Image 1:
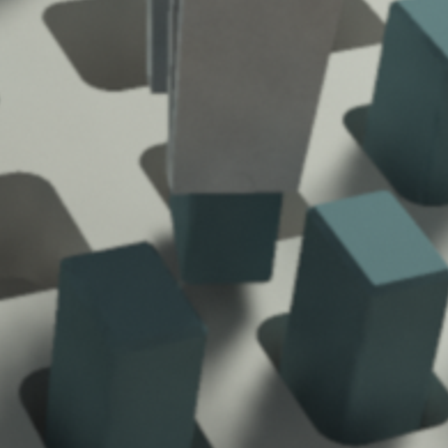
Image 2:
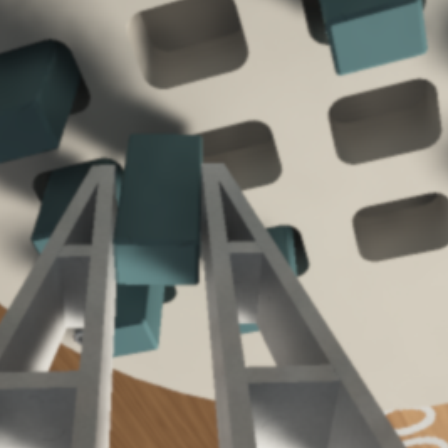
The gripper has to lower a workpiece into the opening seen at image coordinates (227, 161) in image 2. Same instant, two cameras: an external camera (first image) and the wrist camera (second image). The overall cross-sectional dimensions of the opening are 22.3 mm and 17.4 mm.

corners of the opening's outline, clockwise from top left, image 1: (128, 149), (250, 126), (328, 230), (200, 258)
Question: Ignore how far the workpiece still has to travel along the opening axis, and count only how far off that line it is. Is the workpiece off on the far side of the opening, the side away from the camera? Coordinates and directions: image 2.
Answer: No
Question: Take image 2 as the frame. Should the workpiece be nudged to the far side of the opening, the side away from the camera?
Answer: Yes
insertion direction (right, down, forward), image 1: [-0.08, 0.82, 0.57]
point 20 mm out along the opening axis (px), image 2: (227, 217)
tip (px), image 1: (218, 246)
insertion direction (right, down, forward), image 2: [0.06, -0.64, 0.76]
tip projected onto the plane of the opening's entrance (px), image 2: (166, 148)
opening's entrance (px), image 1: (226, 189)
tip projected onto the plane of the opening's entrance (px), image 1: (217, 259)
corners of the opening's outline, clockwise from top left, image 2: (167, 140), (267, 115), (286, 180), (191, 202)
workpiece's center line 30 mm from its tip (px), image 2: (158, 240)
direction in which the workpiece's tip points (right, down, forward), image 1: [-0.06, 0.83, 0.56]
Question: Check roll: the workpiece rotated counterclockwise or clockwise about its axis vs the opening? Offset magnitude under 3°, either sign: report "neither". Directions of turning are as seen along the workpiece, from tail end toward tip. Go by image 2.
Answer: clockwise
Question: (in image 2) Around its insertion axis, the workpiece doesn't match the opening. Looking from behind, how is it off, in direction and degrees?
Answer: Clockwise by 18°
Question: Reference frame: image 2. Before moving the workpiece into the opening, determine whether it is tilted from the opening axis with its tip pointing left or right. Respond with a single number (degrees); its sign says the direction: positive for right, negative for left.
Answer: -1
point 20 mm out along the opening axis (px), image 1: (245, 59)
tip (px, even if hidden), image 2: (165, 153)
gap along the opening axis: 2.1 mm
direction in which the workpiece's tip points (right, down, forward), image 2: [0.04, -0.63, 0.78]
